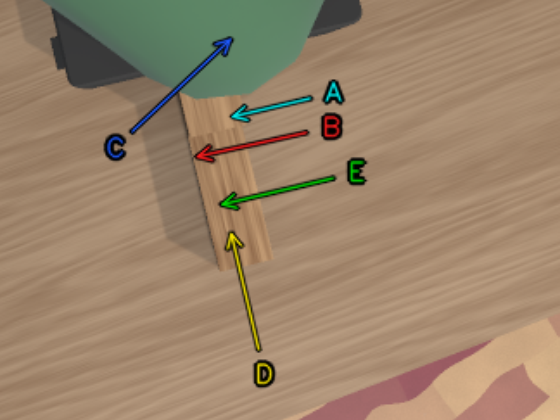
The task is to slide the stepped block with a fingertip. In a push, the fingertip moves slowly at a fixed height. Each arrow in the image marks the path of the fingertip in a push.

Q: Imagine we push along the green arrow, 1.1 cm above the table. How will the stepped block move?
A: It slides, and turns clockwise by about 25° (seen from above).
